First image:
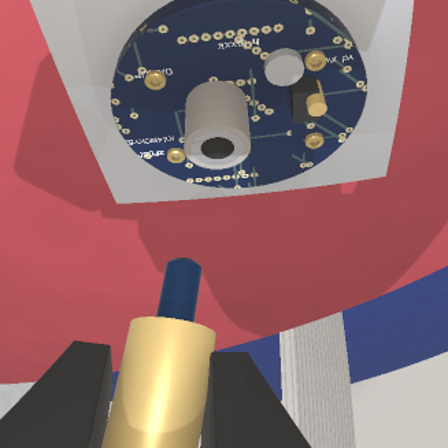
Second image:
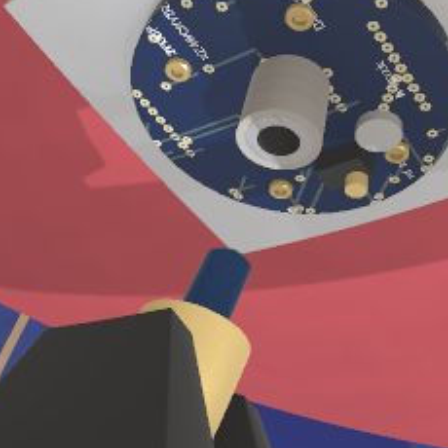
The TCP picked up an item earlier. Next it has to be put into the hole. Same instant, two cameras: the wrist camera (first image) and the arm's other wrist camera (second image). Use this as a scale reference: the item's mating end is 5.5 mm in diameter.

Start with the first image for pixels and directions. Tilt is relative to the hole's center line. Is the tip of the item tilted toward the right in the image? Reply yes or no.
yes
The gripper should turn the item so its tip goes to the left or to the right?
So the tip goes to the left.
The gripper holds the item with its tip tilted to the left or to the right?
The tip is tilted to the right.
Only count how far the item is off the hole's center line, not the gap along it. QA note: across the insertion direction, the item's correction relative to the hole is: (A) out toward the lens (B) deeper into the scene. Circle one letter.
B
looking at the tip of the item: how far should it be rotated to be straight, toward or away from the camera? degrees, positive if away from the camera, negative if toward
+4°
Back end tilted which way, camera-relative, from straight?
Away from the camera.
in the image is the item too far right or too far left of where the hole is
too far left
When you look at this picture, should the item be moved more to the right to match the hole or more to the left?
right
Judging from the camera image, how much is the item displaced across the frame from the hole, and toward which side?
5.1 mm toward the left
